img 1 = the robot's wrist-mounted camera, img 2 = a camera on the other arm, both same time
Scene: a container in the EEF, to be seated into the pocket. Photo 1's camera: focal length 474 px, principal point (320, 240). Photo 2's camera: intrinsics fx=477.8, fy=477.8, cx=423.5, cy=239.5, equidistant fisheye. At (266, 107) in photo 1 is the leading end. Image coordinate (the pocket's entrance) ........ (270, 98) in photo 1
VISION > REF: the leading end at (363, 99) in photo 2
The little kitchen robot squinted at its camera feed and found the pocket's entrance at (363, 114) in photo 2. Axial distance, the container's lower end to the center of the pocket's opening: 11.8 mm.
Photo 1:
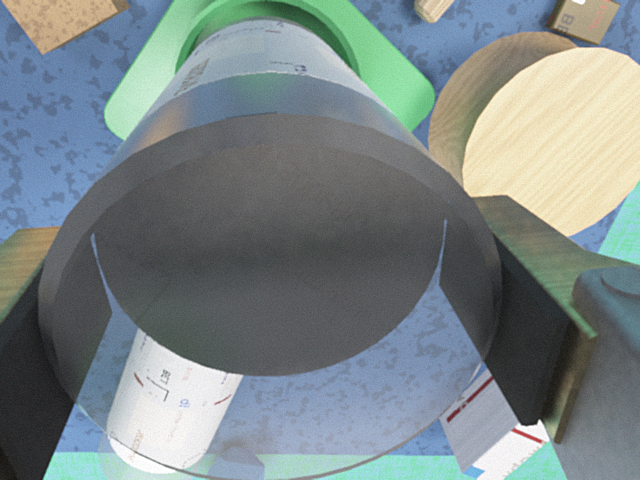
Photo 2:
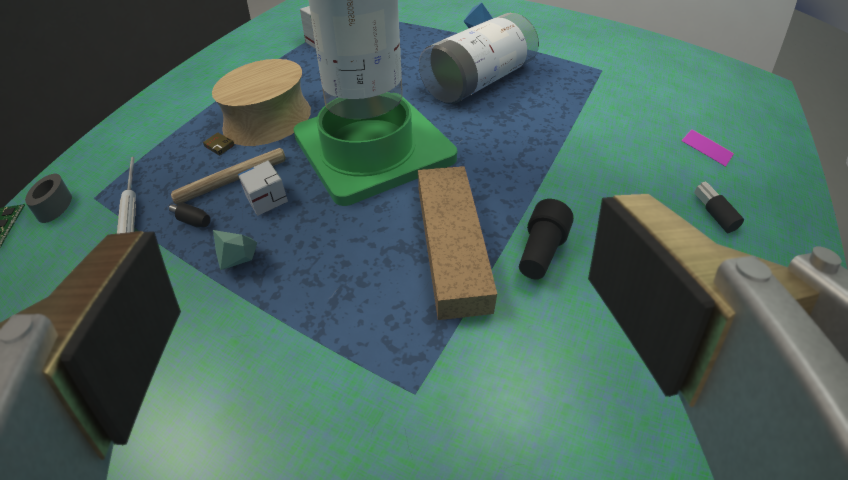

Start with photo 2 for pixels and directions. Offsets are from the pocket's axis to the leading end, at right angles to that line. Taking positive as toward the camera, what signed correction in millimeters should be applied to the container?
-0.7 mm
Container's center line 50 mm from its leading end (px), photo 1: (270, 166)
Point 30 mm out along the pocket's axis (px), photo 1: (273, 123)
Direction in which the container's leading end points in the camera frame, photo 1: [-0.12, -0.49, 0.86]
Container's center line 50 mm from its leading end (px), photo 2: (356, 29)
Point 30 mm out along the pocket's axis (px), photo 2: (359, 75)
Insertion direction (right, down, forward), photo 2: [0.02, 0.67, 0.74]
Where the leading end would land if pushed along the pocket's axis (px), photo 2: (365, 114)
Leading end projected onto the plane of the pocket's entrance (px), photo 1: (265, 98)
